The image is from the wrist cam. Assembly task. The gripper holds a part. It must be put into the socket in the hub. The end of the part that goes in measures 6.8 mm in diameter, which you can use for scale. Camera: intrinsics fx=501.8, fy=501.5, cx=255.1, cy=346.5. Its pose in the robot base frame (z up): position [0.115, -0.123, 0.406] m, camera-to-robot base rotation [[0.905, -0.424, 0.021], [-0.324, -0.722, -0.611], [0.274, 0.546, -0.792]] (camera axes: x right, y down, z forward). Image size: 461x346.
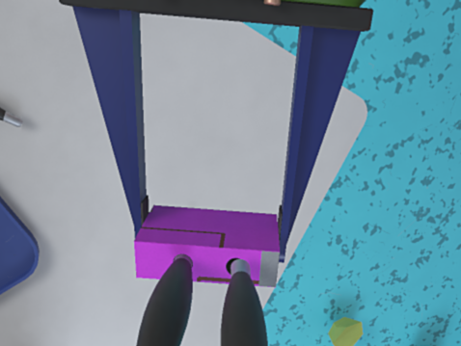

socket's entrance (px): (235, 267)
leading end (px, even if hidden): (240, 265)
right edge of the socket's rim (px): (245, 267)
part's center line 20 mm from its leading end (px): (241, 293)
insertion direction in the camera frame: [0.01, -0.56, 0.83]
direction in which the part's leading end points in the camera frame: [-0.05, -0.59, 0.81]
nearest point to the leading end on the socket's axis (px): (235, 272)
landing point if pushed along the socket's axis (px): (240, 259)
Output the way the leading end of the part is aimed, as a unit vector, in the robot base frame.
[0.22, -0.05, -0.97]
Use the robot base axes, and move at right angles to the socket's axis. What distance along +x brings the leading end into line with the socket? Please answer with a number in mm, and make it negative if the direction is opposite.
-2.7
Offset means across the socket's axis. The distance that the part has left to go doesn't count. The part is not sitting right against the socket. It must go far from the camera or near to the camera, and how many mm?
Far from the camera, by 3.1 mm.
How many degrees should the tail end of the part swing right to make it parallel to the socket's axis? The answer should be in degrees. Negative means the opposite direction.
-3
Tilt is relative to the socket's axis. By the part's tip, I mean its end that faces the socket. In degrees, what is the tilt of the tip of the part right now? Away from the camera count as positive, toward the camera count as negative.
-2°
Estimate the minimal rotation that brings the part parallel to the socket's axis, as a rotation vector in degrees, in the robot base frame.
[-3, -2, -1]
